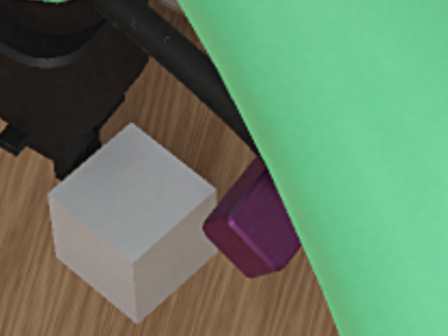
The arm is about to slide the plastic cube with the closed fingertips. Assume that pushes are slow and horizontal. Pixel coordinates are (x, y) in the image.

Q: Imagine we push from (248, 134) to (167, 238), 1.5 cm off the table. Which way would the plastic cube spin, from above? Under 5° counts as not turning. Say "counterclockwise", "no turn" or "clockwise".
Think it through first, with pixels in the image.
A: In the image, it goes mostly down.
The center of mass is at (134, 223). Projected to the push's height, it's at (135, 236).
The push's line passes right of the center of mass.
Pushing down, right of the center of mass, turns it clockwise.
Answer: clockwise
